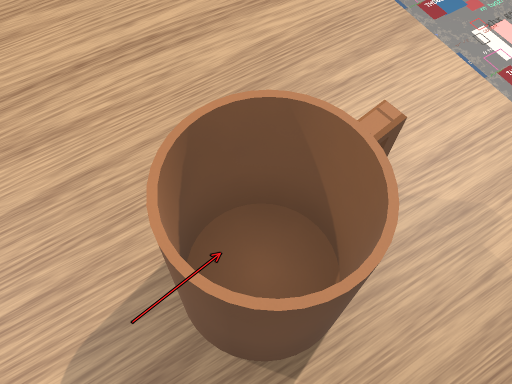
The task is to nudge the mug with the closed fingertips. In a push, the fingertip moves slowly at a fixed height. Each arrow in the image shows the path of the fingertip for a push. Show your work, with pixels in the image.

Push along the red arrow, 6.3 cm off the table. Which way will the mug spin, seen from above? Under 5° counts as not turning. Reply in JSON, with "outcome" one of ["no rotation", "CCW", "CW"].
Center of mass: (276, 236)
Path: (132, 322) to (220, 253)
Looking along the push, its line passes 0.1 cm left of the center of mass.
That leaves almost no lever to turn it.
Answer: {"outcome": "no rotation"}
